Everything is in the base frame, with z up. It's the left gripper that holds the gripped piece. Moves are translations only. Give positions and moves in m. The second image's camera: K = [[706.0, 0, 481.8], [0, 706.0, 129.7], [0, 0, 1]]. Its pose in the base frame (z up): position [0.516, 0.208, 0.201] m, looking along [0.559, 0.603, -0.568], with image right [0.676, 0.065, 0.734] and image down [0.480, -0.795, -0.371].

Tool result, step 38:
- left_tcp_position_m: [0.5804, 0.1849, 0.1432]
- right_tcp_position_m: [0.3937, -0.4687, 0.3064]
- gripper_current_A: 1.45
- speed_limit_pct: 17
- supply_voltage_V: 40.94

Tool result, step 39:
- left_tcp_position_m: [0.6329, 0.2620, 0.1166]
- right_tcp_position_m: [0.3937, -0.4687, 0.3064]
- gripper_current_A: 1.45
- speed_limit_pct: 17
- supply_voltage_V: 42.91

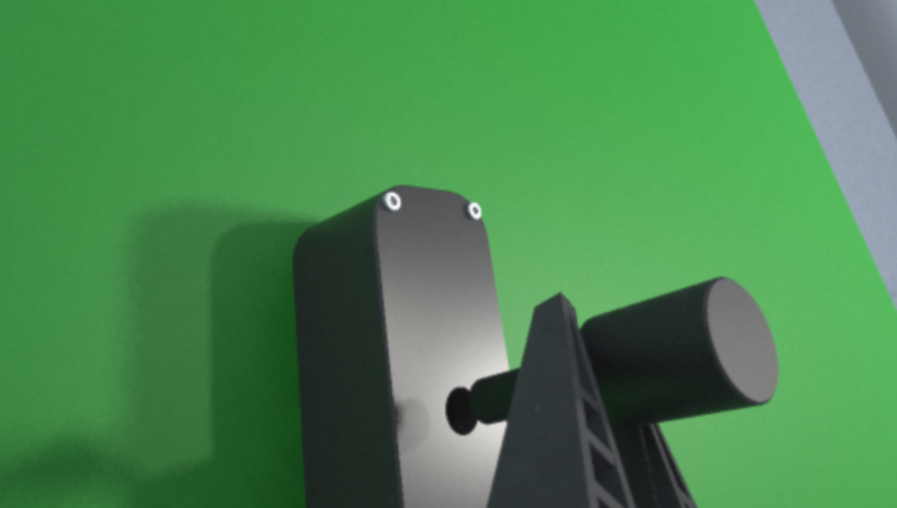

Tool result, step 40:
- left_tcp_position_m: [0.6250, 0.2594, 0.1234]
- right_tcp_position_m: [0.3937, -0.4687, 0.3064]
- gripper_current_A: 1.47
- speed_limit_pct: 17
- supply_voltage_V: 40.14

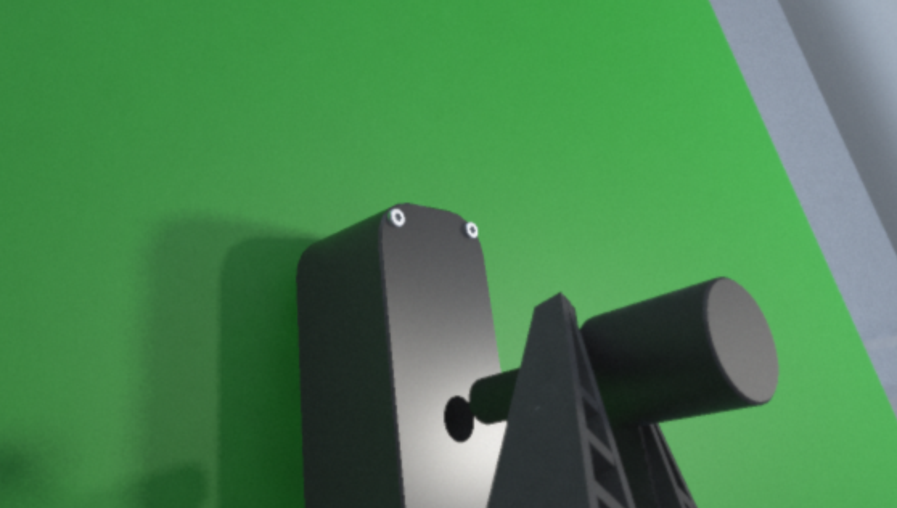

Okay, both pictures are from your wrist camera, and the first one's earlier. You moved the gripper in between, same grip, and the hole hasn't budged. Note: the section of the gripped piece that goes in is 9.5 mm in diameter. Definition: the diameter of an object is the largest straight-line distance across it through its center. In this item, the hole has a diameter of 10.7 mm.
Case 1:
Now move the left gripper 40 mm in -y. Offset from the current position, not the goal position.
[0.0000, -0.0400, 0.0000]
